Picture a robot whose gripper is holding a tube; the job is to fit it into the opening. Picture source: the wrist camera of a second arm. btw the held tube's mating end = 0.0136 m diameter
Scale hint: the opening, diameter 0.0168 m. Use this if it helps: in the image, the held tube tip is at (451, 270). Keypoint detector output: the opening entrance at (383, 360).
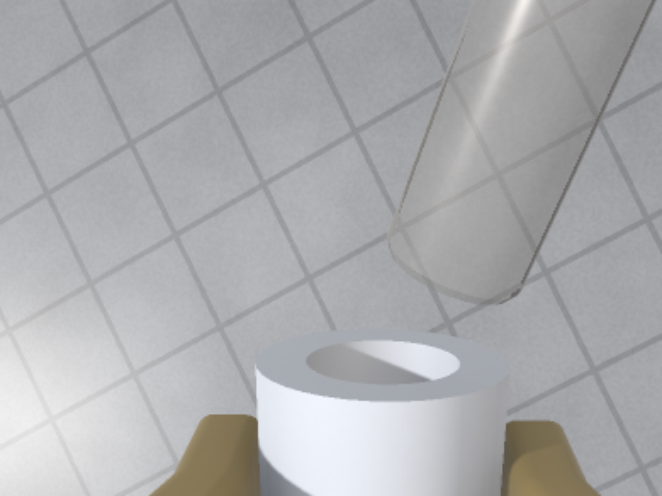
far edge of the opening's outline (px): (385, 340)
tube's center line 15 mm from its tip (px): (515, 114)
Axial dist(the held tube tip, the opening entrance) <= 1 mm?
no
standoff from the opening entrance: 12 mm
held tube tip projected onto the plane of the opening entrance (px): (445, 392)
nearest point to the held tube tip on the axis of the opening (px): (385, 248)
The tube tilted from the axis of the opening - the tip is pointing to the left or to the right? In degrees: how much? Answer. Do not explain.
left, 19 degrees
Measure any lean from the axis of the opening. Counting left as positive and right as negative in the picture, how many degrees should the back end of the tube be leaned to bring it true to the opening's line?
19°
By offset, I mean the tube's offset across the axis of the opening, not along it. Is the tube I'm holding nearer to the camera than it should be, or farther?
It's nearer than it should be.
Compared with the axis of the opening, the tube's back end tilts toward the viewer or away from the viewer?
toward
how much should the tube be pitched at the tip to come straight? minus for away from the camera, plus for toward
+12°
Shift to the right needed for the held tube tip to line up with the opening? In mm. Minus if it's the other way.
-7
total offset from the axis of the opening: 12 mm
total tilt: 22 degrees
